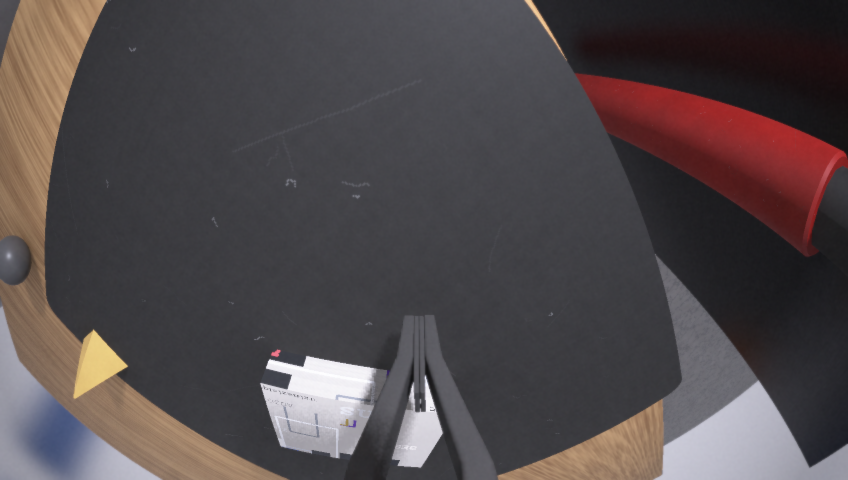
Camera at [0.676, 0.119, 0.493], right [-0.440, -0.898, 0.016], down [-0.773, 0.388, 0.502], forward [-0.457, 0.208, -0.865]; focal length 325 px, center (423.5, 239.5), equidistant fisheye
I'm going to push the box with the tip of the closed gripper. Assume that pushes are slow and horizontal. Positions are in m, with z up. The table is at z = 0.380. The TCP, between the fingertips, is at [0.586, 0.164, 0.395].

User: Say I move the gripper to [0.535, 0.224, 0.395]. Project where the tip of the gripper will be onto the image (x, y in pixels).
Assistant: [366, 410]

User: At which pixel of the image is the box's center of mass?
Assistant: [354, 420]

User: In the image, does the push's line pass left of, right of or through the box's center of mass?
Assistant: Through it

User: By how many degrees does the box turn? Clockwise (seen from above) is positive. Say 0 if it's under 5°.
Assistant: 0
